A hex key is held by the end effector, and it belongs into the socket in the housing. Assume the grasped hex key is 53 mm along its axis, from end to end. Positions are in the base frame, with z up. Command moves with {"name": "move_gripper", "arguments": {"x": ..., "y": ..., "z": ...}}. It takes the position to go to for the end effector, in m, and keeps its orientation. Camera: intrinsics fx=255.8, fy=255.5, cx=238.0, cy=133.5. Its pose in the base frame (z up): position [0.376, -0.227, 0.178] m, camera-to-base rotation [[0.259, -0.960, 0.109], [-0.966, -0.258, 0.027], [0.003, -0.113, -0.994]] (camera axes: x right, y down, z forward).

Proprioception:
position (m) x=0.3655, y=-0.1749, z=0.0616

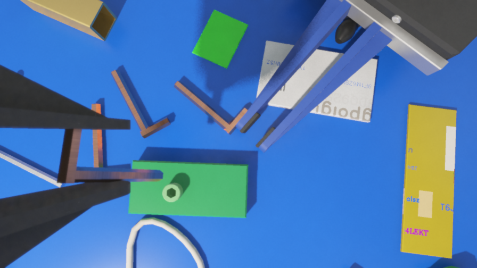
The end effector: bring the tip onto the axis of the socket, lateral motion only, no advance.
{"name": "move_gripper", "arguments": {"x": 0.3550, "y": -0.1796, "z": 0.0616}}

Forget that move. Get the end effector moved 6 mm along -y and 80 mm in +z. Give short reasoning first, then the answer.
Now at x=0.3655, y=-0.1749, z=0.0616
Move by x=0.0000, y=-0.0060, z=0.0800
x: 0.3655 + 0.0000 = 0.3655
y: -0.1749 - 0.0060 = -0.1809
z: 0.0616 + 0.0800 = 0.1416
Answer: {"name": "move_gripper", "arguments": {"x": 0.3655, "y": -0.1809, "z": 0.1416}}
